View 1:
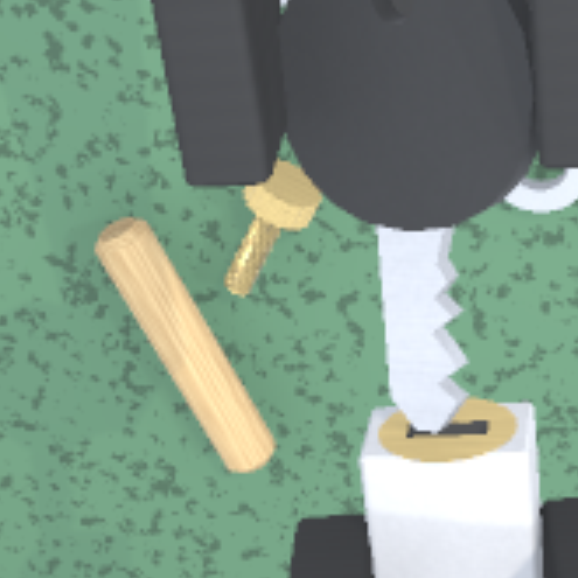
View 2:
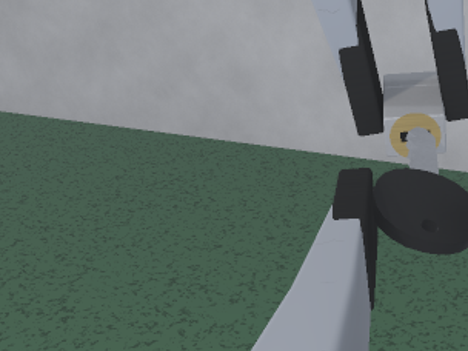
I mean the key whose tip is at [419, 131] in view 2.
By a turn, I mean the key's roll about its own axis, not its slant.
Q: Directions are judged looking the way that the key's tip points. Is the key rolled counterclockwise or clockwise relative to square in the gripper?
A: clockwise

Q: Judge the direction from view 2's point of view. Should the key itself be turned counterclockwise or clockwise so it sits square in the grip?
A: counterclockwise

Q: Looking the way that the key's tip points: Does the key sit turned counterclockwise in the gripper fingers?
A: no
